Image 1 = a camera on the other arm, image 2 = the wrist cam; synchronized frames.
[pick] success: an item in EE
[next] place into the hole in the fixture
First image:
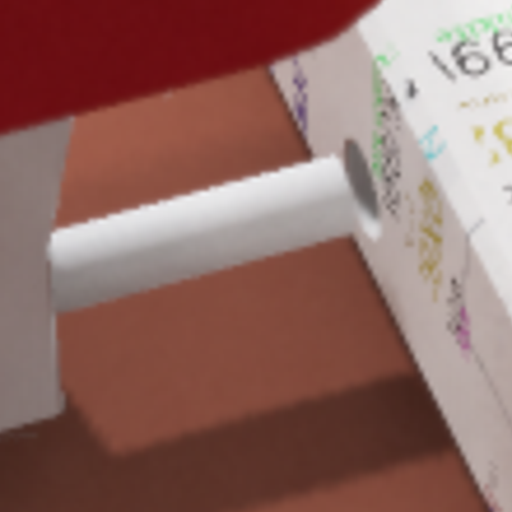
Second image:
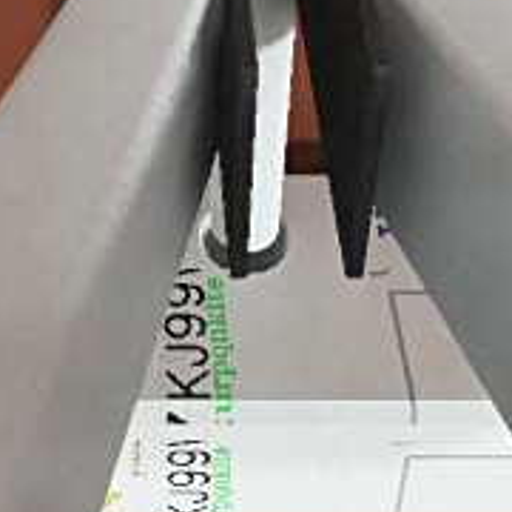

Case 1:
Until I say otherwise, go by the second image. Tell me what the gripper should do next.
It's lined up and straight, so push it straight in.
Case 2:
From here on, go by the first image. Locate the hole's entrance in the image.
(361, 188)
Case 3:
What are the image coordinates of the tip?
(341, 195)
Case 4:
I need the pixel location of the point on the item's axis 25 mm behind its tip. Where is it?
(94, 262)
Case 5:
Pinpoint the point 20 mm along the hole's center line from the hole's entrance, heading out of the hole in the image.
(165, 242)
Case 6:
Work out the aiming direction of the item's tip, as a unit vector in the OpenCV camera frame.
[0.93, -0.29, 0.20]
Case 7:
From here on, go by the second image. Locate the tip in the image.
(244, 223)
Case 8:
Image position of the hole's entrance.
(243, 236)
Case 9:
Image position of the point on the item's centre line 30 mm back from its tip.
(255, 18)
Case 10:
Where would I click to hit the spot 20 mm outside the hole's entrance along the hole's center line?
(250, 108)
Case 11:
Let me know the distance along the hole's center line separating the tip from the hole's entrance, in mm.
2.0 mm
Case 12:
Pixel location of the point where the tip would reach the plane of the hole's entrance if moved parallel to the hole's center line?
(243, 235)
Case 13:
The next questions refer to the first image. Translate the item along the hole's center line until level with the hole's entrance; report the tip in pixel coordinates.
(361, 189)
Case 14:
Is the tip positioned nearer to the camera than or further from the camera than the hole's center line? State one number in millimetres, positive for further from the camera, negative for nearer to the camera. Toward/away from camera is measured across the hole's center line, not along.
+0.1
